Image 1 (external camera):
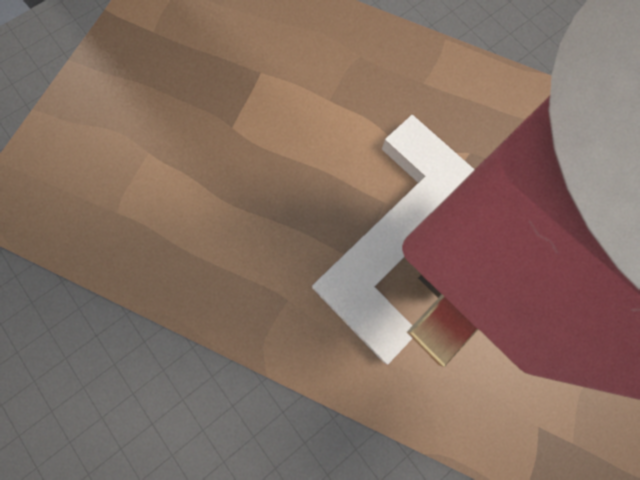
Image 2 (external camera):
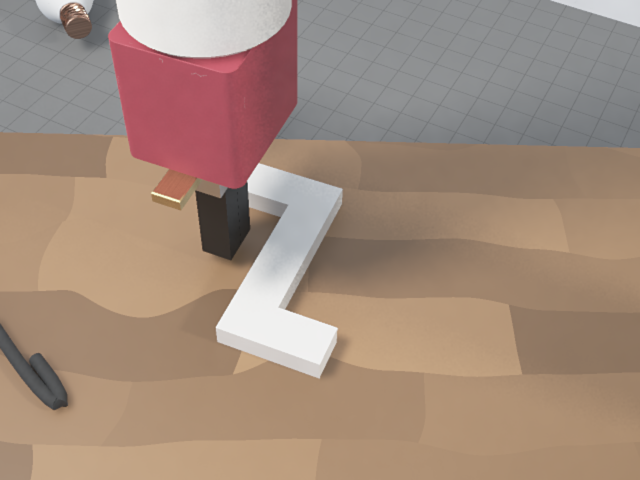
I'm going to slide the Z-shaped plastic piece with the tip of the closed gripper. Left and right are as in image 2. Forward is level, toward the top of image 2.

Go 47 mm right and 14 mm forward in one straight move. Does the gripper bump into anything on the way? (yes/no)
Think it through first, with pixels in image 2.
Path of the gripper's tip: (226, 242) to (317, 223)
Height above the table: 6 mm to 6 mm
After 18 mm, a finger hits the Z-shaped plastic piece at (282, 222).
Answer: yes
